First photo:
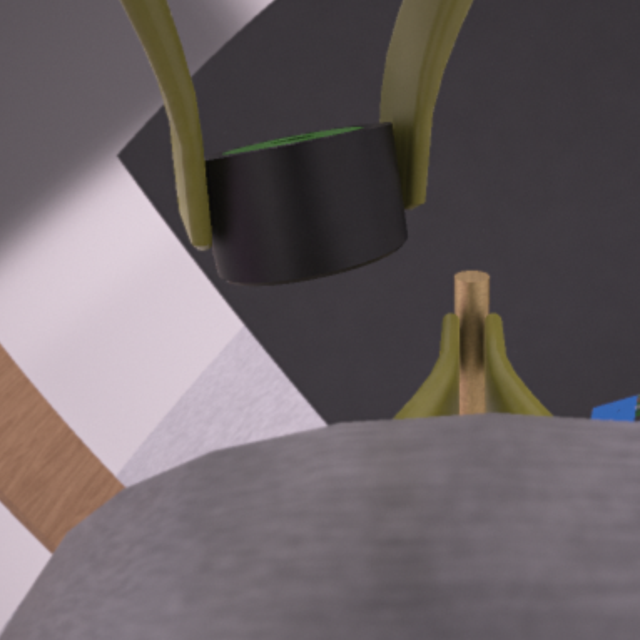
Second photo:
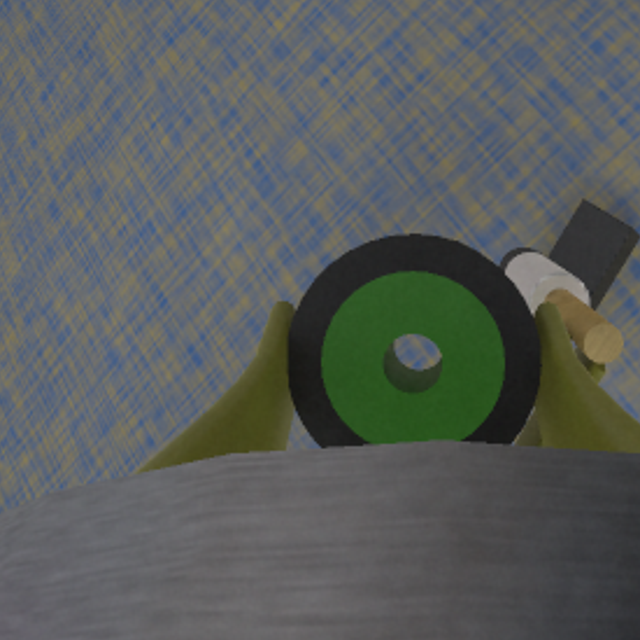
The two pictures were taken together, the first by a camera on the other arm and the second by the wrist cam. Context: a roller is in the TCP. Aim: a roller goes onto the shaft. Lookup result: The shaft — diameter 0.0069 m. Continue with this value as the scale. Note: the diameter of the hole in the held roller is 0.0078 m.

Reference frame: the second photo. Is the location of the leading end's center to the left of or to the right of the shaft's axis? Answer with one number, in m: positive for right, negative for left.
-0.0312

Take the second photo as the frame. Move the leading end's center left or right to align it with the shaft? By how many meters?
right, 0.0312 m

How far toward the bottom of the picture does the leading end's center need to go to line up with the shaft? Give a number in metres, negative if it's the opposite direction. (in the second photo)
0.0020

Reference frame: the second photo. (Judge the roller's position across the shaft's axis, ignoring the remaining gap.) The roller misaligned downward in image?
No

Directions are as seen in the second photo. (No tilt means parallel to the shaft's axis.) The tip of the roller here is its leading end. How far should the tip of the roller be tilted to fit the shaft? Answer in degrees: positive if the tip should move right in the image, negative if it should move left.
-4°

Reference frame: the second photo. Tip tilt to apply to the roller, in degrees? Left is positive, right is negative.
+4°

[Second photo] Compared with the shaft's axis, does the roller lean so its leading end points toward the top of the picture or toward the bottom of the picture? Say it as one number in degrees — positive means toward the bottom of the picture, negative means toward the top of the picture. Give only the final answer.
5
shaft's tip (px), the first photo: (472, 276)
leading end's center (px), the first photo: (313, 254)
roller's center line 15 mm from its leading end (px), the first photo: (297, 169)
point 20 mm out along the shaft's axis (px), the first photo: (472, 175)
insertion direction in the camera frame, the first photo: [0.00, 0.90, 0.44]
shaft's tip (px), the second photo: (603, 343)
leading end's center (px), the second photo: (419, 344)
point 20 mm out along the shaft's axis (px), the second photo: (635, 372)
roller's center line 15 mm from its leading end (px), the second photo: (414, 358)
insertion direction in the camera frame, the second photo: [-0.02, -0.21, 0.98]
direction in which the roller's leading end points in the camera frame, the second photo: [0.06, -0.12, 0.99]
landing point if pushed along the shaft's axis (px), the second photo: (417, 332)
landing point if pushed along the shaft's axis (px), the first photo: (317, 305)

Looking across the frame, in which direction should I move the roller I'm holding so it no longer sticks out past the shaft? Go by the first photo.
To the right.

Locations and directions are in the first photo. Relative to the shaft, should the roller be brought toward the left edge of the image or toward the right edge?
It should be brought toward the right edge.
